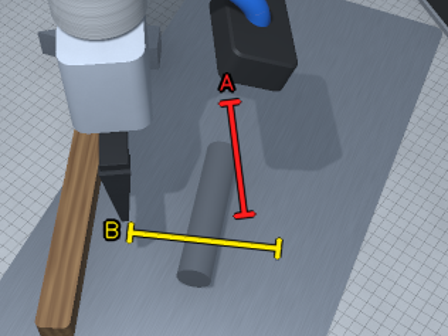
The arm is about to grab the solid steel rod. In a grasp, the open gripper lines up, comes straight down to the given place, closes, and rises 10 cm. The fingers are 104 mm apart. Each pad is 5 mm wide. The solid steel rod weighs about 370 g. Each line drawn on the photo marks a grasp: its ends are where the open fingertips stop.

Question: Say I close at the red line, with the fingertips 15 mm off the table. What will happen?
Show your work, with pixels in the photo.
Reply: Open fingertips: [229, 102] and [244, 215]
Way in: clear.
The fingers overlap it by 6 mm from their tips.
They only catch its edge, so the first finger pushes it aside.
Answer: A finger catches its edge, and pushes it aside.
